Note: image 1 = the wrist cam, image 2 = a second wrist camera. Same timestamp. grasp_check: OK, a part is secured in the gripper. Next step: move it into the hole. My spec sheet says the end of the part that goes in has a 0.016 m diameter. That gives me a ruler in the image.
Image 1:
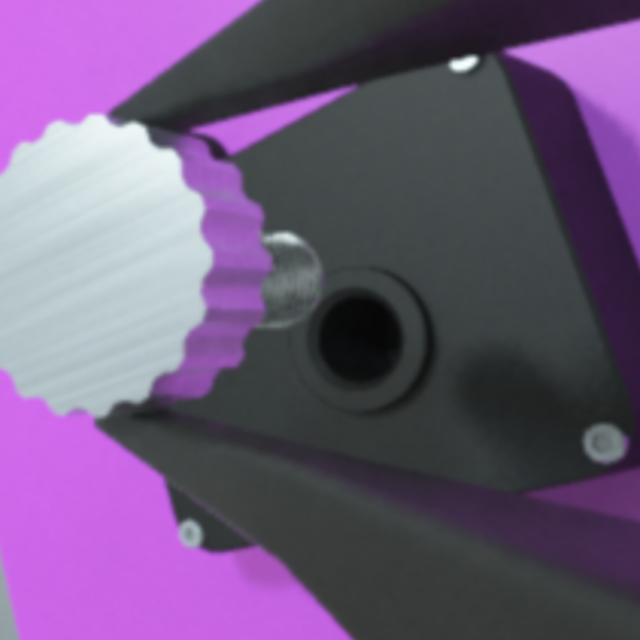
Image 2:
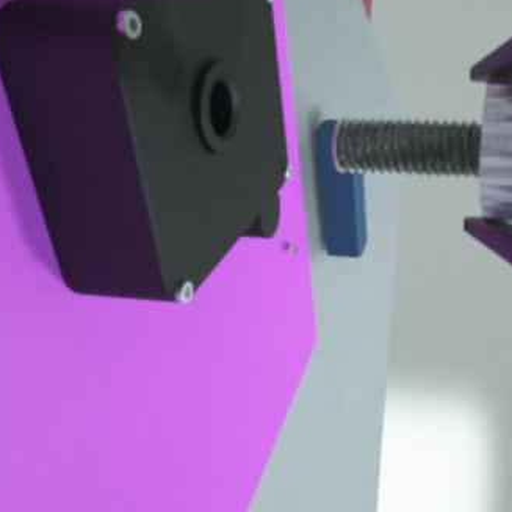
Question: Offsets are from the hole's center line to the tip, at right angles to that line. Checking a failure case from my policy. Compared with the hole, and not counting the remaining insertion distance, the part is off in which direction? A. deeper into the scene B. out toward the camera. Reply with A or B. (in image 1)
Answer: B
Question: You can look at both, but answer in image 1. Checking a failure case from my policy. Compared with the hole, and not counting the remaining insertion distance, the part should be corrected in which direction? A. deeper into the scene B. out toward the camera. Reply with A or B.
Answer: A
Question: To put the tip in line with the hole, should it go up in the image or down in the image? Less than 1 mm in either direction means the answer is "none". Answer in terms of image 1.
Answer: Down
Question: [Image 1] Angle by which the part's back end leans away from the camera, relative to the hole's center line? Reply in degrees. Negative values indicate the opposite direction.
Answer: -7
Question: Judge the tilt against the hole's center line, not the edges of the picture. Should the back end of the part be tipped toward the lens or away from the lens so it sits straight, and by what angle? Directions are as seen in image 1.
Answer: Away from the lens, 7°
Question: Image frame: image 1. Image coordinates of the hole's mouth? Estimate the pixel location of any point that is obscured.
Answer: (353, 339)
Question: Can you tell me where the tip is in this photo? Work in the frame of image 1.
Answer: (279, 280)
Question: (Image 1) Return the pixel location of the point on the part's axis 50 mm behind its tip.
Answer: (105, 268)
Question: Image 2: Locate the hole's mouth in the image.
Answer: (225, 108)
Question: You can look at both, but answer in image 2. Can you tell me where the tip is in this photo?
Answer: (341, 145)
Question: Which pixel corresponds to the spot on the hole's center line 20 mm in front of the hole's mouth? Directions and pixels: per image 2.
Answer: (286, 109)
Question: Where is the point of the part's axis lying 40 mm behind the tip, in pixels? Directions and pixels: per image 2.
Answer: (482, 149)
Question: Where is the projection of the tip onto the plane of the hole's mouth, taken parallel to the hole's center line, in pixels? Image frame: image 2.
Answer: (211, 140)
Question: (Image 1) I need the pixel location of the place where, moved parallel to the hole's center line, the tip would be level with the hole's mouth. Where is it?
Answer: (396, 287)
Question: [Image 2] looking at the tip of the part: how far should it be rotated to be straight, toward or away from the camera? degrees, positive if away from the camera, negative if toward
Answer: -7°
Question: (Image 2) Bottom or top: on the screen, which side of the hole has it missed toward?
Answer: bottom
